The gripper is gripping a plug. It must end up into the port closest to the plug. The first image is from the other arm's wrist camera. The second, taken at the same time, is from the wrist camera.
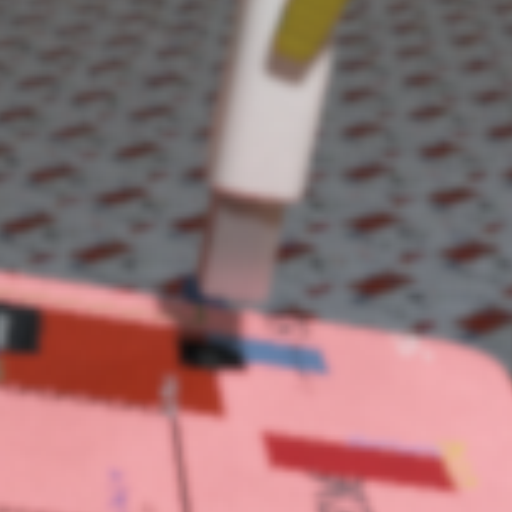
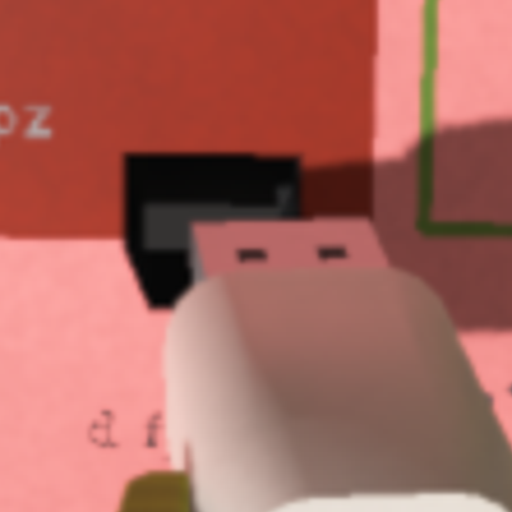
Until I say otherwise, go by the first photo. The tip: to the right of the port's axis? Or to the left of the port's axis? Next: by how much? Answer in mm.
Right, 0.5 mm
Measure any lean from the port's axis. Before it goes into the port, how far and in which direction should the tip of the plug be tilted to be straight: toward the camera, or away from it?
4° away from the camera
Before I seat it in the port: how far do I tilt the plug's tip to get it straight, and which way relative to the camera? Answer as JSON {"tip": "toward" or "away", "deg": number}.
{"tip": "away", "deg": 4}
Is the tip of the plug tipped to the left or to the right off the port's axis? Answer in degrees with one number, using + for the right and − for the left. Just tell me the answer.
1
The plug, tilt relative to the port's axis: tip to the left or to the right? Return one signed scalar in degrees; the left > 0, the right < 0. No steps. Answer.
-1
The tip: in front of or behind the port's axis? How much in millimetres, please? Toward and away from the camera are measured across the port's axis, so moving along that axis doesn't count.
Behind, 3.2 mm
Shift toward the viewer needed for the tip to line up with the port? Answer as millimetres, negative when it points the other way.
3.2
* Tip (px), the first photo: [230, 290]
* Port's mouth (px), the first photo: [211, 356]
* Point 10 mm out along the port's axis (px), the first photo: [229, 272]
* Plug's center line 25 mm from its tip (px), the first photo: [275, 69]
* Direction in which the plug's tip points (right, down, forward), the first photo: [-0.21, 0.93, 0.29]
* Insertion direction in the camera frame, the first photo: [-0.22, 0.91, 0.35]
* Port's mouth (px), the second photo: [211, 232]
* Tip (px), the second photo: [279, 296]
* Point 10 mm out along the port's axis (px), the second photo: [213, 294]
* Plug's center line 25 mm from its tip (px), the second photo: [341, 484]
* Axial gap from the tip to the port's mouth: 6.9 mm
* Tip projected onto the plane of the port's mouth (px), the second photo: [276, 254]
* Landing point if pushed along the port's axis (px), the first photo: [218, 347]
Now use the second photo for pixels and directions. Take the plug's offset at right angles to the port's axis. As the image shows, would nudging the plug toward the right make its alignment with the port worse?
Yes
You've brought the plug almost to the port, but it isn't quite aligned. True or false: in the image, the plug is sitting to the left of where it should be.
False
